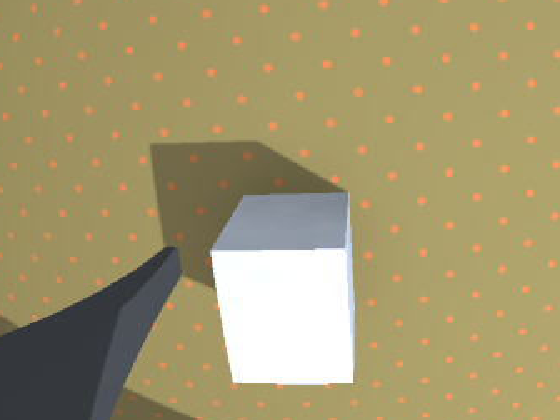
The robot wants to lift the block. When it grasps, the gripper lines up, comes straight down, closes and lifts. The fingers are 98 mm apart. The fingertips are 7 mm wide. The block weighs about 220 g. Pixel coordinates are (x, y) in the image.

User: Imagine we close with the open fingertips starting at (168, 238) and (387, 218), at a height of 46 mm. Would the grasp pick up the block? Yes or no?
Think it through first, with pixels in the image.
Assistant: Way in: clear.
The fingers overlap it by 22 mm from their tips.
Width at the pads: 53 mm
Once gripped, the pads press on it head-on.
Weight: about 220 g
Center of mass: (293, 283), 33 mm horizontally from the middle of where it's gripped
The pads can hold that.
Answer: Yes
